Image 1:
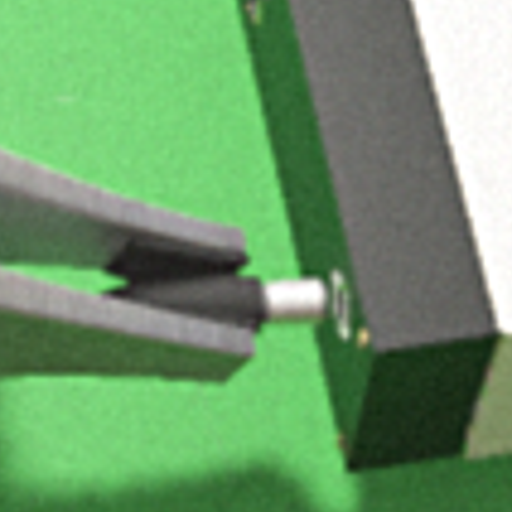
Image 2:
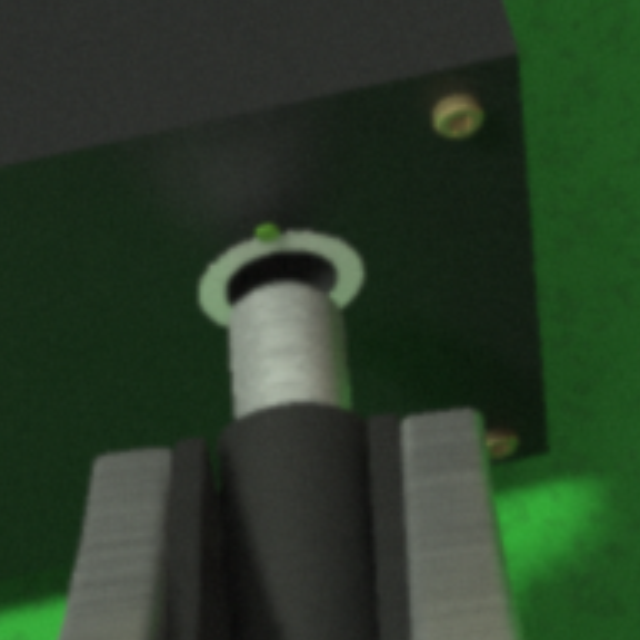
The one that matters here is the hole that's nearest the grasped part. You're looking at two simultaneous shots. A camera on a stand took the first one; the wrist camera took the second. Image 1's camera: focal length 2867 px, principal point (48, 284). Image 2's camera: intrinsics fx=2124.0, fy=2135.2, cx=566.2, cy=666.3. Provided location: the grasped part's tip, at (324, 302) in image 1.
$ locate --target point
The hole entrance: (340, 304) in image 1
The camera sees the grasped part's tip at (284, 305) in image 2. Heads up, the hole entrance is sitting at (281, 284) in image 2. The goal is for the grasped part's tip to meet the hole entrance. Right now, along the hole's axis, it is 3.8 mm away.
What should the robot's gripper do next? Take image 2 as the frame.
Swing the grasped part's rear end 7° to the right, pivoting on its tip. Move the grasped part 2.4 mm away from the viewer. Then guide it straight in.
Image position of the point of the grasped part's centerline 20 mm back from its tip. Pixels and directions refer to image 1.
(233, 305)
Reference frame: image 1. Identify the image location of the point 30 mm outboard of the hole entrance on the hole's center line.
(206, 324)
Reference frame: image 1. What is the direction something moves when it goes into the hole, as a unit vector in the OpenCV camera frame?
[0.99, -0.15, 0.08]
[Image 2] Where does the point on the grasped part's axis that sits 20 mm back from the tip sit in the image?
(301, 506)
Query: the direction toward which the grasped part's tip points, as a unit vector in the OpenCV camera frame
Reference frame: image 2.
[-0.13, -0.91, 0.40]
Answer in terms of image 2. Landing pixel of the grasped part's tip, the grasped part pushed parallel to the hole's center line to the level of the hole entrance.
(276, 269)
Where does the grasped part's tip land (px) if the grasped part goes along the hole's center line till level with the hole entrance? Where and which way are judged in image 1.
(341, 299)
